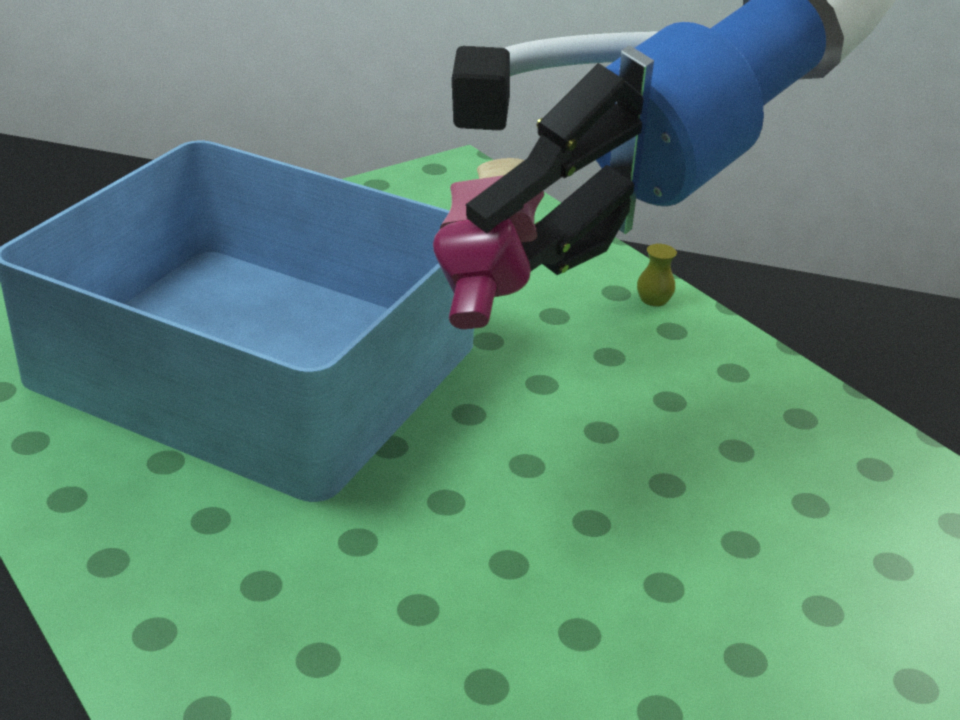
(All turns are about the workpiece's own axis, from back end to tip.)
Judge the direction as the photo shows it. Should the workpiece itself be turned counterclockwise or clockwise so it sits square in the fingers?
clockwise
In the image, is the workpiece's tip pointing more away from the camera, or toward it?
toward
